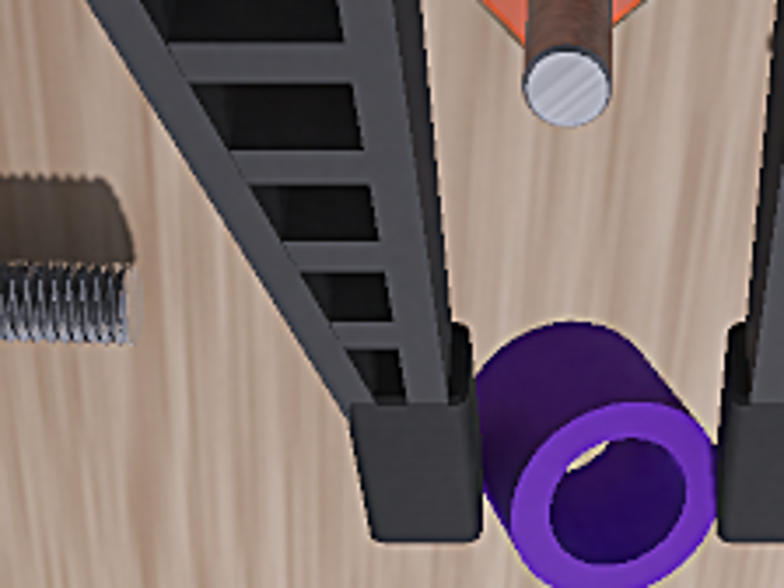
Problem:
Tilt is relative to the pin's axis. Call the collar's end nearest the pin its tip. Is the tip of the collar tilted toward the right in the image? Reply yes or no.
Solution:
no
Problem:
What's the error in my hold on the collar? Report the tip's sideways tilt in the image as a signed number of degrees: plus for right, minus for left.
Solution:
-19°
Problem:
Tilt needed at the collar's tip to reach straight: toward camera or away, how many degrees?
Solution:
Toward, 10°
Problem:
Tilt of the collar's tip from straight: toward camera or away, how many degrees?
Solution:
Away, 10°
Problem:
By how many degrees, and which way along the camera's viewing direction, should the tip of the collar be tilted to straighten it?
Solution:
10° toward the camera
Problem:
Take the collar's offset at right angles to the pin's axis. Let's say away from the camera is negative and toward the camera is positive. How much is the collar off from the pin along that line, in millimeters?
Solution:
-7.4 mm
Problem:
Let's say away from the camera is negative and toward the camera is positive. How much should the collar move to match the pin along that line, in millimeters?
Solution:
+7.4 mm
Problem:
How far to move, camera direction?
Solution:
7.4 mm toward the camera.
